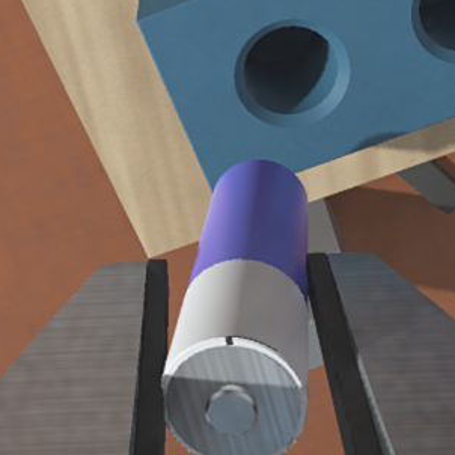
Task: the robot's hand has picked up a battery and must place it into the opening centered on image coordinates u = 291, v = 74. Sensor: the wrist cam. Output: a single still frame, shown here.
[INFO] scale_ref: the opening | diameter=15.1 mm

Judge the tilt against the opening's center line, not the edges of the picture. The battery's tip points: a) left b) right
b

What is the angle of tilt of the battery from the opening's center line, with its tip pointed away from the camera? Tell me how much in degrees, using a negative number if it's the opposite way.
+8.7

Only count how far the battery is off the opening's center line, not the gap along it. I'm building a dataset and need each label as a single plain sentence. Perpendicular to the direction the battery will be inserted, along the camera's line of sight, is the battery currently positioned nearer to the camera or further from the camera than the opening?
It is positioned further from the camera.

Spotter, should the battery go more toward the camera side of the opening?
Yes

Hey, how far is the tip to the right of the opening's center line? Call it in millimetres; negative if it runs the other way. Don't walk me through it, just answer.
-9.5

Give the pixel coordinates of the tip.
[260, 203]

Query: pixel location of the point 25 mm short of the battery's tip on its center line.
[249, 282]

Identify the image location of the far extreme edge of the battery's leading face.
[270, 246]

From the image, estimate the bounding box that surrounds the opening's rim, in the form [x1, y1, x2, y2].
[244, 29, 339, 118]

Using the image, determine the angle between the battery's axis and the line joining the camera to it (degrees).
22.7 degrees

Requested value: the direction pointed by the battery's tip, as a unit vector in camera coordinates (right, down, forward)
[0.13, -0.29, 0.95]

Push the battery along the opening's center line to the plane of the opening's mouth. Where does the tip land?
[252, 159]

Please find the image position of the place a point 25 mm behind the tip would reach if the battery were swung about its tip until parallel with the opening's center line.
[278, 304]
